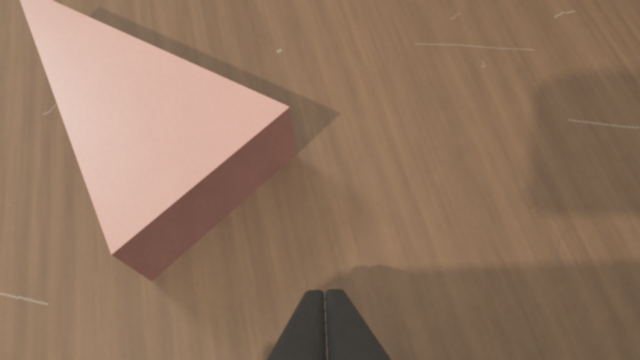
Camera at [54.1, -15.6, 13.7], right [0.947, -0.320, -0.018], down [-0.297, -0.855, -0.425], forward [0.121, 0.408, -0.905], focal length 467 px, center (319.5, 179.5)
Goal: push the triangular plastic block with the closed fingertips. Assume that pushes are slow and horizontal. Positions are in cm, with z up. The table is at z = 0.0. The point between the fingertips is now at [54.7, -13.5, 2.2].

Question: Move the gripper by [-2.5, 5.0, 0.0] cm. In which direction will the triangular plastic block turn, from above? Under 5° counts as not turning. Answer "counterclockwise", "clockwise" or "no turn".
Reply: no turn

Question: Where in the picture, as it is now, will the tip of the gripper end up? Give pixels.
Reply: [181, 157]
